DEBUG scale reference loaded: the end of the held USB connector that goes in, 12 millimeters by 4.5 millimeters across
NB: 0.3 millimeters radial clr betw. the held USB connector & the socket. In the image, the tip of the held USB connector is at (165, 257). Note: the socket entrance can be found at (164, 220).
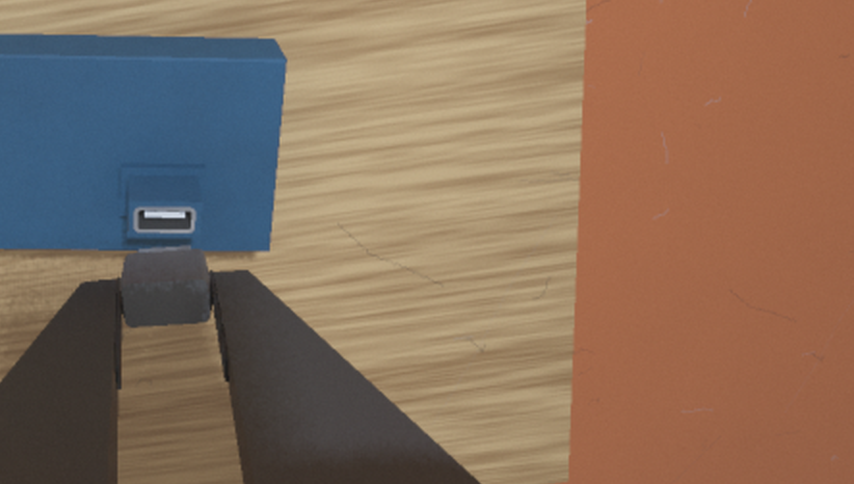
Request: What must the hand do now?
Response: Tilt the held USB connector's tail end 20.4° farther from the camera, pivoting on its tip. Roll it 5.5° clockwise, as seen from its tail end. Move the held USB connector 0.5 mm right and 4.0 mm closer to the camera. Then push it straight in.

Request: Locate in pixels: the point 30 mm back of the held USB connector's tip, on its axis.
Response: (166, 295)

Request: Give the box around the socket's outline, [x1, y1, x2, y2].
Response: [137, 210, 191, 229]

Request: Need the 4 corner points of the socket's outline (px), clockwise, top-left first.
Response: (138, 210), (191, 210), (190, 229), (137, 229)

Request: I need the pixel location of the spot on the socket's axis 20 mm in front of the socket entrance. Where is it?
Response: (168, 270)

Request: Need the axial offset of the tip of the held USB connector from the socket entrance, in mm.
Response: 9.2 mm

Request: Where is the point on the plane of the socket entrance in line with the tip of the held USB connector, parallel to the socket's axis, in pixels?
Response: (163, 234)

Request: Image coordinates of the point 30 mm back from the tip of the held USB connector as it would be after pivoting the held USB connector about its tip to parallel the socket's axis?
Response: (172, 348)
